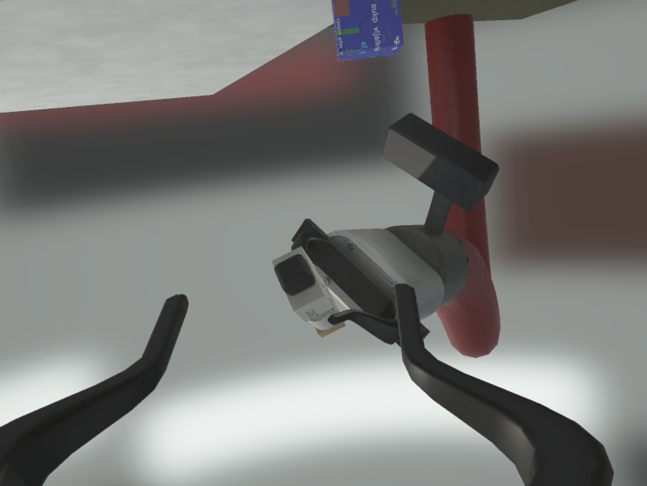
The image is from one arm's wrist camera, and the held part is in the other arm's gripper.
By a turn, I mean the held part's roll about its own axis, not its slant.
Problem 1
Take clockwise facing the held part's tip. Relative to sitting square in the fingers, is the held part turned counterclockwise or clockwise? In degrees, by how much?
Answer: 18.8° clockwise

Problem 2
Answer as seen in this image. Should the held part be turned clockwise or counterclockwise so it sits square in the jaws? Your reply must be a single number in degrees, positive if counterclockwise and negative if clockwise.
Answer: 18.8
